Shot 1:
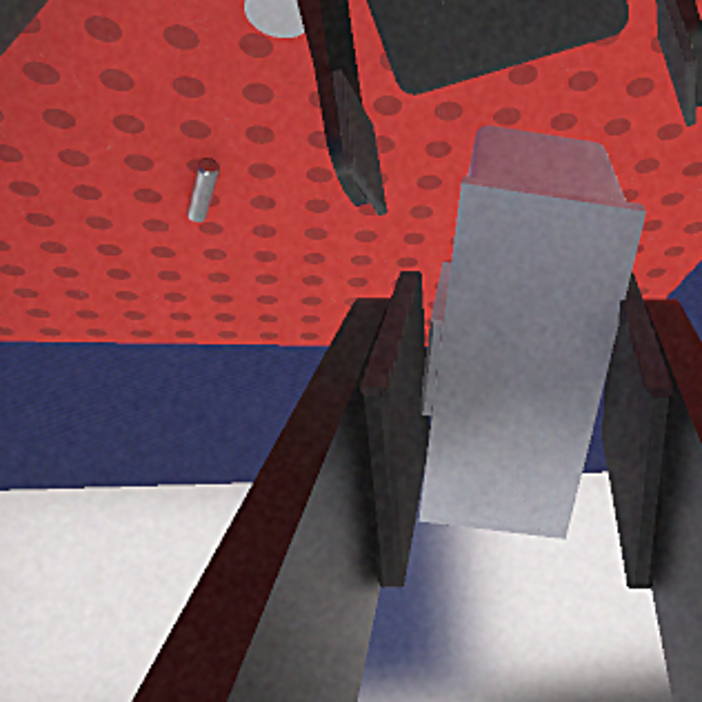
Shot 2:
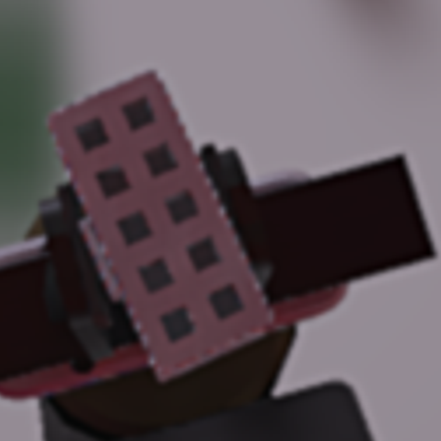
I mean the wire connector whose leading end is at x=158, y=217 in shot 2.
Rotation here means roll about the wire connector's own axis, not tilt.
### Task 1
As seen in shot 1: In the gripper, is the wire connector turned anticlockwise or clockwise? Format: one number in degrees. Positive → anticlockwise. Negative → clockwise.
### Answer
-9
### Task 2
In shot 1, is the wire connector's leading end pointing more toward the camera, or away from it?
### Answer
away
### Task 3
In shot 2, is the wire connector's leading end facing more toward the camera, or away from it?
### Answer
toward
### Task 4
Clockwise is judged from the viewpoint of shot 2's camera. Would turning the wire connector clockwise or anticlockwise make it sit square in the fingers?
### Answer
clockwise
